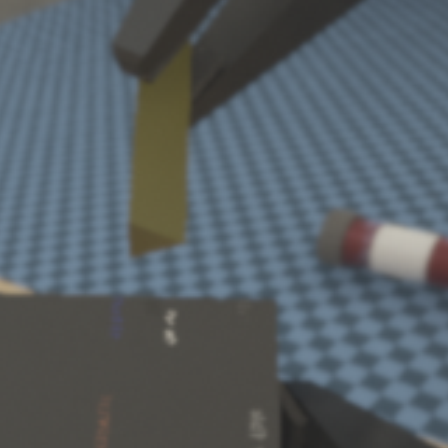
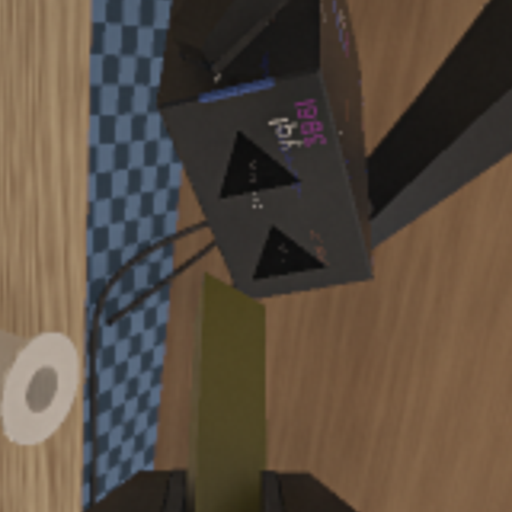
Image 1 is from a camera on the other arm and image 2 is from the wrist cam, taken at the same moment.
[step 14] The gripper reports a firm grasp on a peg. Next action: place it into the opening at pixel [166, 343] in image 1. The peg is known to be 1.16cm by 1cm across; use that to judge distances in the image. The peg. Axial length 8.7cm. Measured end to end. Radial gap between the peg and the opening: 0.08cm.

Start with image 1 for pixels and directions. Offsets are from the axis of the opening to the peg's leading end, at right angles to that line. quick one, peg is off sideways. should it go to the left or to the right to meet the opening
to the right
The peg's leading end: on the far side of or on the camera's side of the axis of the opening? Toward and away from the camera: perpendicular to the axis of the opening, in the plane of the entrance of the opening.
far side
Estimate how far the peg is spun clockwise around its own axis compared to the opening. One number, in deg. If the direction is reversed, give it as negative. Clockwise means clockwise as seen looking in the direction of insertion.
-3.7
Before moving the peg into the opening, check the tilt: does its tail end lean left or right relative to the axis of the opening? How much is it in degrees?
left, 1.0 degrees
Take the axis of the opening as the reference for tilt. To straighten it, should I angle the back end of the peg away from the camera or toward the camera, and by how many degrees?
Away from the camera, 1.6 degrees
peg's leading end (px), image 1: [147, 242]
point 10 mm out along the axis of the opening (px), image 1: [169, 287]
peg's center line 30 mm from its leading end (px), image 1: [154, 109]
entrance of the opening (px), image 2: [252, 171]
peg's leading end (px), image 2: [221, 300]
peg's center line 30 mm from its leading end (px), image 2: [216, 472]
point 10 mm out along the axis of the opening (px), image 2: [250, 215]
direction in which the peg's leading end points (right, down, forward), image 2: [0.00, -0.82, 0.57]
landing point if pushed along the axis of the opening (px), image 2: [228, 198]
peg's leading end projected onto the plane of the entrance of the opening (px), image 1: [139, 358]
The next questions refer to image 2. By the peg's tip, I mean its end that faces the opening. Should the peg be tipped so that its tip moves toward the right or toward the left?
Its tip should move toward the right.
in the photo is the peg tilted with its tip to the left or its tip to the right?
left
